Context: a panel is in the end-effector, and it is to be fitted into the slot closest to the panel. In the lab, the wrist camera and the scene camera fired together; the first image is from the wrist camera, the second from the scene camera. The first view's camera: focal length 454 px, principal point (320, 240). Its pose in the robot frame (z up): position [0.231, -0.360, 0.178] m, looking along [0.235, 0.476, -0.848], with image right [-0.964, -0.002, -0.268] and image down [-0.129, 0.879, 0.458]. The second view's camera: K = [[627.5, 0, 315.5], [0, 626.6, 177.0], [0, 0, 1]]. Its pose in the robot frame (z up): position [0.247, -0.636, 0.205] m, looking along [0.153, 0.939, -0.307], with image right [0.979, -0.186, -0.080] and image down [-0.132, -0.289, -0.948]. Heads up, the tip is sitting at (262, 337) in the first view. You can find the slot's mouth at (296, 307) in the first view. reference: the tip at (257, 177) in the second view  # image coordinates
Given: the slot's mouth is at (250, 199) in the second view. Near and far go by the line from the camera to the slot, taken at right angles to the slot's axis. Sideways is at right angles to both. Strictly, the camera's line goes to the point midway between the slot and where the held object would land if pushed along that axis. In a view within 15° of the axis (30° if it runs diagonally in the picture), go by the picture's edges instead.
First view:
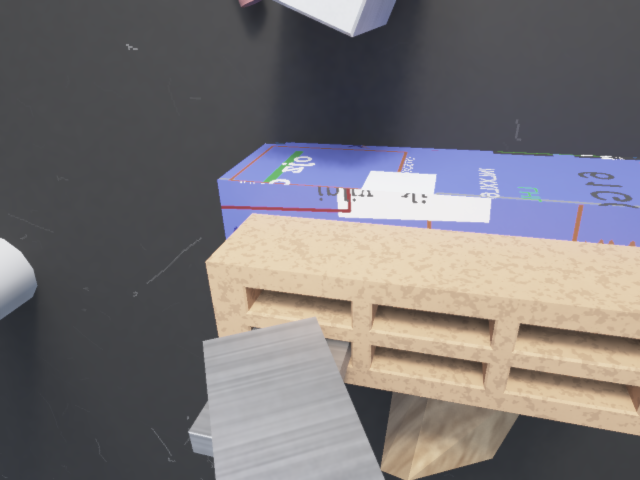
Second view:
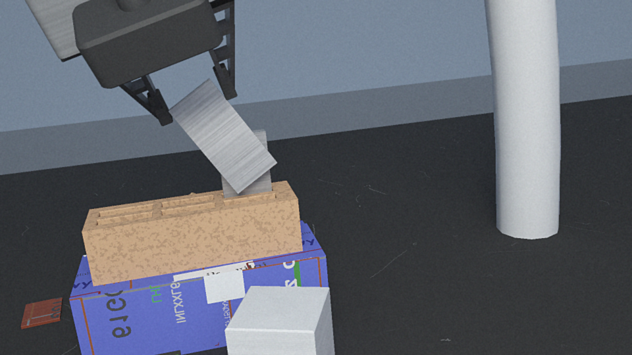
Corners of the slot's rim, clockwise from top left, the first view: (244, 288), (350, 302), (350, 327), (247, 312)
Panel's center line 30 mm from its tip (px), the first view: (287, 435)
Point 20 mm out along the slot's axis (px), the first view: (271, 355)
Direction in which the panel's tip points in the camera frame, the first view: [-0.28, -0.50, 0.82]
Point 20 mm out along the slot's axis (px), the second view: (246, 167)
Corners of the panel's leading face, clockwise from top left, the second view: (237, 191), (275, 160), (277, 163), (238, 194)
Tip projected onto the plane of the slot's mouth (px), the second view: (259, 197)
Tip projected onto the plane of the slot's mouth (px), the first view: (278, 309)
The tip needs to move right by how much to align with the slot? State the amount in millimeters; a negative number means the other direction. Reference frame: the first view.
+4
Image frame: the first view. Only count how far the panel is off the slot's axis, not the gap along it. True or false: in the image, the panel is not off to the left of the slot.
False
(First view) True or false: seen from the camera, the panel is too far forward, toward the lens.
False
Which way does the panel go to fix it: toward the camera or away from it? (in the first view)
Toward the camera, 4 mm.
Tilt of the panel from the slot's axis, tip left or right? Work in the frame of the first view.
Left
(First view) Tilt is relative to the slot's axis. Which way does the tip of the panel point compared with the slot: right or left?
Left
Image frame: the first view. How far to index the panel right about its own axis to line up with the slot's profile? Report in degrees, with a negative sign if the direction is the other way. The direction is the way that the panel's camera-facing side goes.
0
